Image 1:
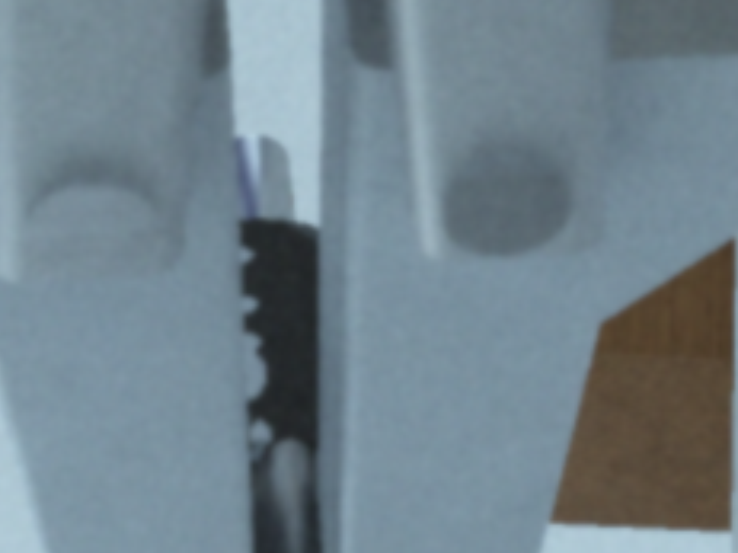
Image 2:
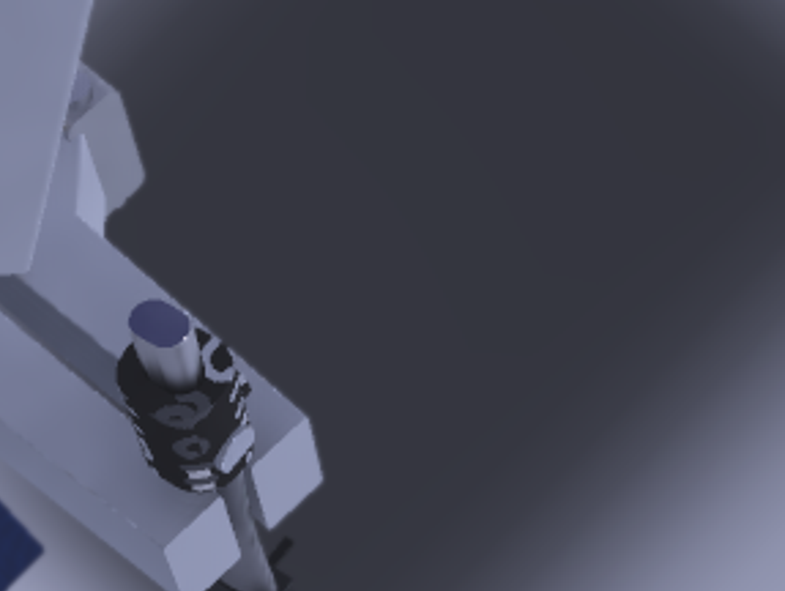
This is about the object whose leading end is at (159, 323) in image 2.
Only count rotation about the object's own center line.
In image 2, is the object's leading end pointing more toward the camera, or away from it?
Toward
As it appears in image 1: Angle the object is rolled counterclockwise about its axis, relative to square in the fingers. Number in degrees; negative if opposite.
-8.1
